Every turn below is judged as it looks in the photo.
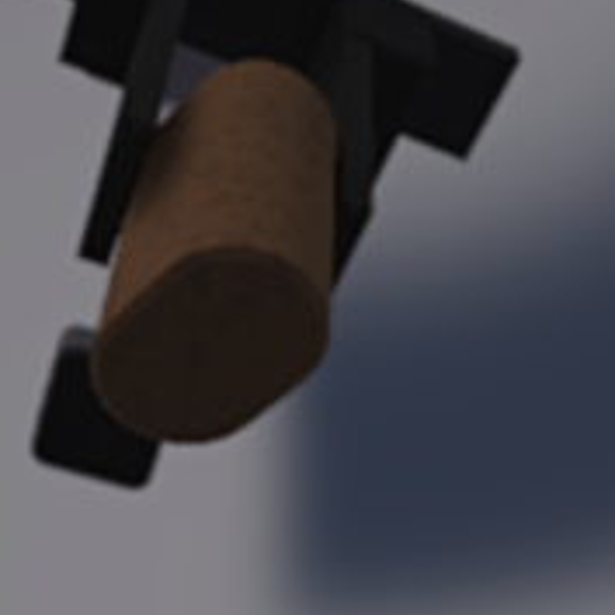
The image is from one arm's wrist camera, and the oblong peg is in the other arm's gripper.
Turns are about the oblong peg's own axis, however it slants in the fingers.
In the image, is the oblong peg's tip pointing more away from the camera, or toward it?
toward
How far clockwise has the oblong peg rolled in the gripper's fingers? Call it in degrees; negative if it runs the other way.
23
